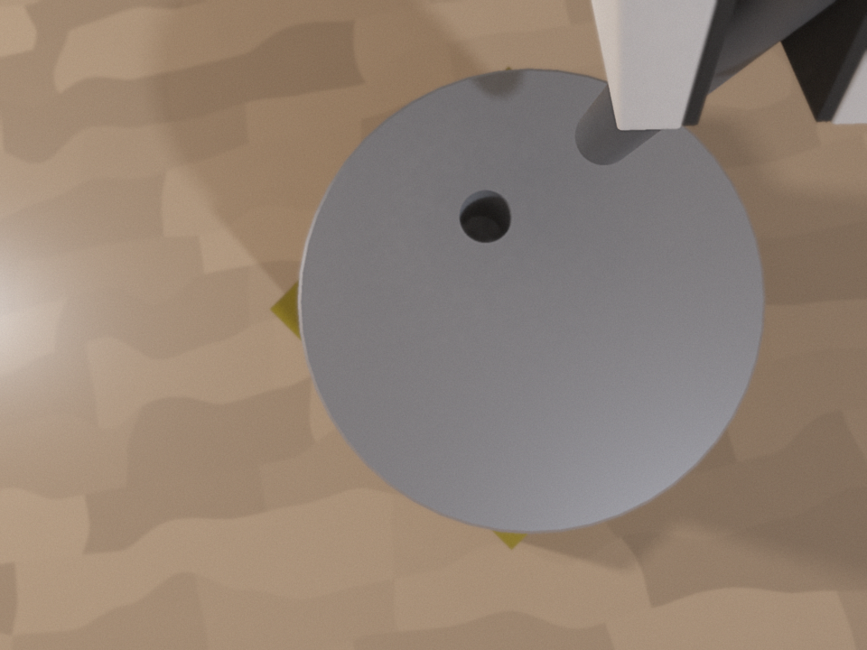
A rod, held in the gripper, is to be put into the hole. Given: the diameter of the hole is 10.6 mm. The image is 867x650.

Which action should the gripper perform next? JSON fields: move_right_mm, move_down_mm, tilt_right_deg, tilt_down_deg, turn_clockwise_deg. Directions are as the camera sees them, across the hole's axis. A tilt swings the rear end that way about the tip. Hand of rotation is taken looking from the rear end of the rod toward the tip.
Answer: {"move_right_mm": -18.6, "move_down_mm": 9.6, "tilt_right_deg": -1, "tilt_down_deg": -3, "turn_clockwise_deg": 0}
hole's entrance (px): (485, 216)
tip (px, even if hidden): (603, 136)
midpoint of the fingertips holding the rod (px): (726, 45)
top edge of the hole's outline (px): (485, 190)
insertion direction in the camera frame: [0.03, 0.00, 1.00]
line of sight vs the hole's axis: 8.7°
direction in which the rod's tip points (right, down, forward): [0.02, -0.05, 1.00]
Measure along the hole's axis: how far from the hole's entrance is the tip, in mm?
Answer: Can't tell exactly when looking along the axis: about 12 to 28 mm. A look from the side would settle it.
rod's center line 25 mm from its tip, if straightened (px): (640, 88)
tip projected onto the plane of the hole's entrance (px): (579, 167)
